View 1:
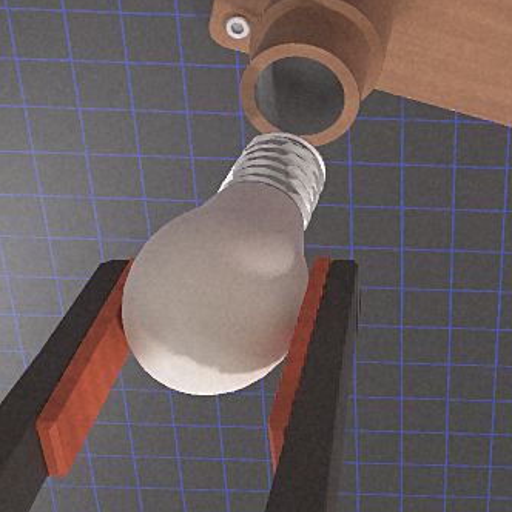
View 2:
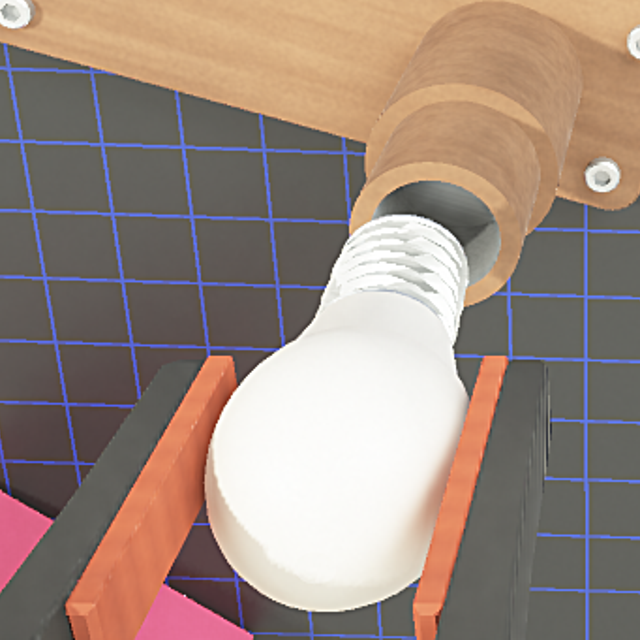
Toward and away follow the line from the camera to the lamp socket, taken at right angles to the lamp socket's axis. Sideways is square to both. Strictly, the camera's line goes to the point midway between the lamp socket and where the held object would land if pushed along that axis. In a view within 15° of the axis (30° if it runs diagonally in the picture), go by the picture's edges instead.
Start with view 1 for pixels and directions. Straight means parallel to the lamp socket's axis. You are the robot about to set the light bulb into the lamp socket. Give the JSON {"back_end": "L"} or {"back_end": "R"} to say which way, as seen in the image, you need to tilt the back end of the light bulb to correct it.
{"back_end": "R"}
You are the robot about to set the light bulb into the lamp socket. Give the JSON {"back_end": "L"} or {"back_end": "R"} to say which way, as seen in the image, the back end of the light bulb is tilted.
{"back_end": "L"}
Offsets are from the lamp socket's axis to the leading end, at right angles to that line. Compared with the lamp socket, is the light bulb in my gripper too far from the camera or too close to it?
It's too far from the camera.
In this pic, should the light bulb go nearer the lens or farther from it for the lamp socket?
Nearer
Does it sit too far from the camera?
Yes.
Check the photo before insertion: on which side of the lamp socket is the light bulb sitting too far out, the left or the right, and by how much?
The right, 1.6 mm
